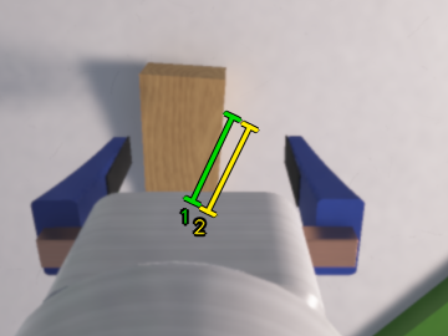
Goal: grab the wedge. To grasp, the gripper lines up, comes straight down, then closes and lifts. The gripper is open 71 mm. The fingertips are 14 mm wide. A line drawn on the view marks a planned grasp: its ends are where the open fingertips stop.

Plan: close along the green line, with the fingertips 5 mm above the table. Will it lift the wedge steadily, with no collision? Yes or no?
No
